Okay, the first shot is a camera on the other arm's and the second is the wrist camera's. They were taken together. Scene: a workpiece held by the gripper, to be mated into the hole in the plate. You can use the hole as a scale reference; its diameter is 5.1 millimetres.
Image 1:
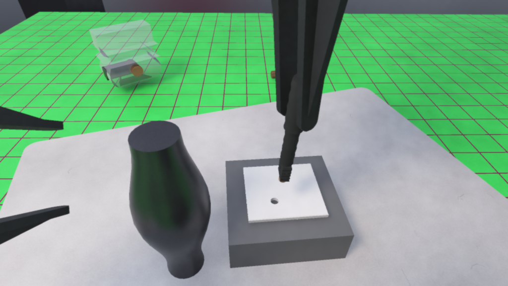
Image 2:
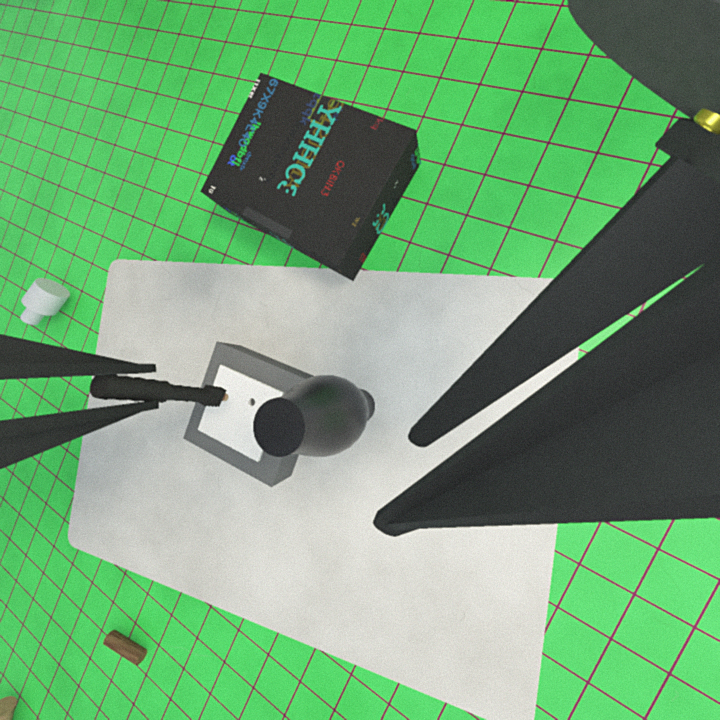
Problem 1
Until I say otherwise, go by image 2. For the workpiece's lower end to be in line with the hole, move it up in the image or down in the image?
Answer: Down
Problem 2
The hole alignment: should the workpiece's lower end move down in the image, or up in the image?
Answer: Down
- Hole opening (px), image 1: (274, 200)
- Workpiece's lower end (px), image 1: (282, 179)
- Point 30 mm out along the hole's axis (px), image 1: (277, 166)
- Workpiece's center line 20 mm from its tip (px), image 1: (287, 155)
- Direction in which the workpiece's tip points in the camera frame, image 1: [-0.06, 0.70, 0.71]
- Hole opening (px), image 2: (251, 402)
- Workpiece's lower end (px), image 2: (225, 397)
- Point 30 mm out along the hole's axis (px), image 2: (217, 405)
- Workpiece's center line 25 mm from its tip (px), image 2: (190, 394)
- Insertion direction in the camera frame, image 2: [0.28, 0.06, 0.96]
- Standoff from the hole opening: 22.3 mm
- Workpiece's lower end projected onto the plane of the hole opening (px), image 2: (249, 395)
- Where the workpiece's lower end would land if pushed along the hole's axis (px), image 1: (279, 204)
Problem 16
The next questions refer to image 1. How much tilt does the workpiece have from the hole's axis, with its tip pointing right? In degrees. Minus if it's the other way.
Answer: -4
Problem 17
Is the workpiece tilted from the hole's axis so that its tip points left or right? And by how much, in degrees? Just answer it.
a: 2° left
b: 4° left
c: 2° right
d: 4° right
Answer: b
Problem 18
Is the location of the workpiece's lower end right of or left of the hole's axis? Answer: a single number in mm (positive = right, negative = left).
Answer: 3.4
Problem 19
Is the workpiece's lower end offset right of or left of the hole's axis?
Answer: Right
